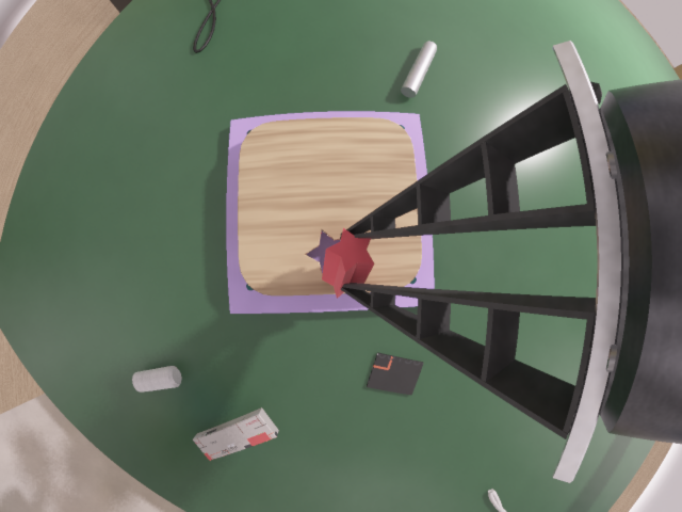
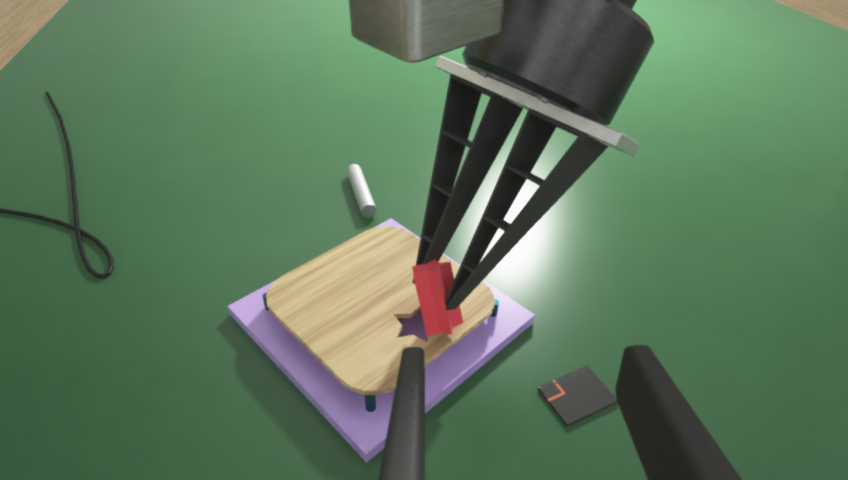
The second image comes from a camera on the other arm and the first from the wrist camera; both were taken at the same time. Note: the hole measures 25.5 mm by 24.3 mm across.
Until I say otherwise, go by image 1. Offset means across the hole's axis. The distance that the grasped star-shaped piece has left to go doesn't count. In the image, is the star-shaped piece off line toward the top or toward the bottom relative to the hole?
Toward the bottom
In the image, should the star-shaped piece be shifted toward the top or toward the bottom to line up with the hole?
Toward the top
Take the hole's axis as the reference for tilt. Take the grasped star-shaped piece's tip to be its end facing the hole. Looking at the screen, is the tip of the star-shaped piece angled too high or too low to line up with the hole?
Too low
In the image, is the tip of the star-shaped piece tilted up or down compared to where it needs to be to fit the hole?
down
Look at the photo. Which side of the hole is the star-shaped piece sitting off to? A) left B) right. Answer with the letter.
B
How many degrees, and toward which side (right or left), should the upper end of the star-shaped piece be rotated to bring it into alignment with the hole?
4° to the left
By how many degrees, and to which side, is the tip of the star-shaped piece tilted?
4° to the left
